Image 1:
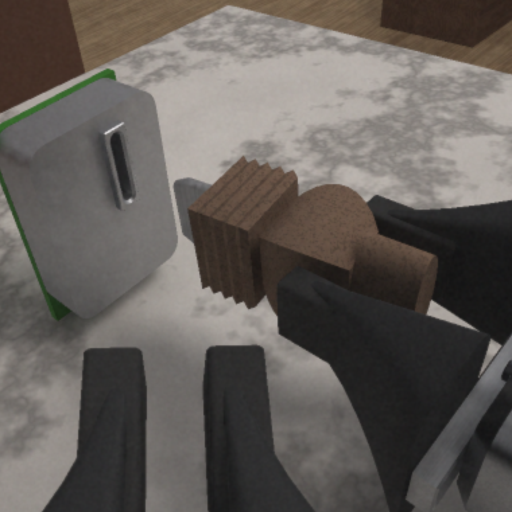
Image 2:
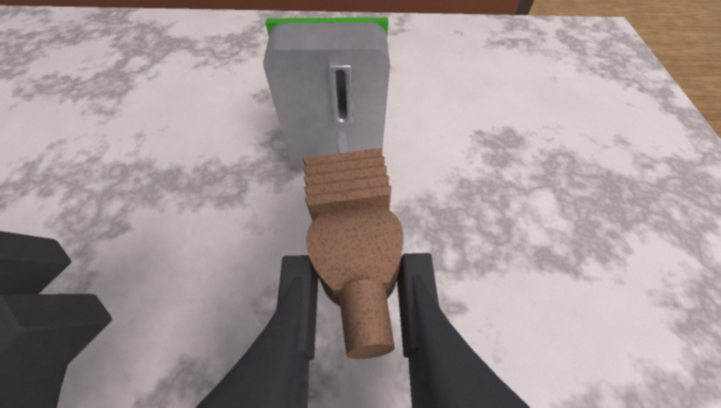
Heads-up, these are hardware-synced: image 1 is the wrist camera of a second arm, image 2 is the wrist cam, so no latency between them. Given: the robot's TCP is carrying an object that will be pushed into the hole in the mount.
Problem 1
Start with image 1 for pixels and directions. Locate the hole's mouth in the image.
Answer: (123, 168)
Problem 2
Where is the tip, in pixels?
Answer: (181, 208)
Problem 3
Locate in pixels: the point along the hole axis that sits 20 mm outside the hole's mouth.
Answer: (161, 187)
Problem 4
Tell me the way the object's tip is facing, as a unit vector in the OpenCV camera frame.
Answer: [-0.78, -0.33, 0.53]
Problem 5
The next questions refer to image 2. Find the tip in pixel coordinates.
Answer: (341, 150)
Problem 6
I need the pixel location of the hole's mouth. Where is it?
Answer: (341, 97)
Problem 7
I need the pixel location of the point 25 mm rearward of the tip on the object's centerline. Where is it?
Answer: (348, 195)
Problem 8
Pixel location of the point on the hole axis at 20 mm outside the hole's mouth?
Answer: (341, 127)
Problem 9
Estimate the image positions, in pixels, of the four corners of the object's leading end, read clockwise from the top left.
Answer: (335, 131), (343, 130), (347, 165), (340, 166)
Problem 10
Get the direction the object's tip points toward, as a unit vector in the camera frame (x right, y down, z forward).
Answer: [-0.14, -0.83, 0.53]
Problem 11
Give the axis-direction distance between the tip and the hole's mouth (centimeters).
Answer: 2.87
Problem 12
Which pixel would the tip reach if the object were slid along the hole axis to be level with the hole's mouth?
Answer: (342, 106)
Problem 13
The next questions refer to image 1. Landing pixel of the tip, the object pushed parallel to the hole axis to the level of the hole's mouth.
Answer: (126, 180)
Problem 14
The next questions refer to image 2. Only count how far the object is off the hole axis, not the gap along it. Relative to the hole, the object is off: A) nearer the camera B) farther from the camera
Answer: B
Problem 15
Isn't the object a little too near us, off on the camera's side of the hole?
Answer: No
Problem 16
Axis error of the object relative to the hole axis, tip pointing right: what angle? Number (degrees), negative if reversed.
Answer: -7
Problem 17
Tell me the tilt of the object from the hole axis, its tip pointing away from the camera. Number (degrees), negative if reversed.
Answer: 1
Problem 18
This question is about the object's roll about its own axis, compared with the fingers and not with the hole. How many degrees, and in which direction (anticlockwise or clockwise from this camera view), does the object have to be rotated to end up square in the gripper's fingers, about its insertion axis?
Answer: 2°, clockwise
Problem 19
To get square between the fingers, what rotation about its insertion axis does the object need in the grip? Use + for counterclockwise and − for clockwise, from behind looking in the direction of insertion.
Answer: -2°
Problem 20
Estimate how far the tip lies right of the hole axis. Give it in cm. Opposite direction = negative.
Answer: 0.04
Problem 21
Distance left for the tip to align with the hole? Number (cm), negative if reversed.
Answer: 0.04
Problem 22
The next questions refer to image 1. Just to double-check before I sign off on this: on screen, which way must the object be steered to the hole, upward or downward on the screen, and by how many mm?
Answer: Upward, 3.5 mm
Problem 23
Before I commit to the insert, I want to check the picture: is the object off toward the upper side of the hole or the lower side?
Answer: It's off toward the lower side in the picture.
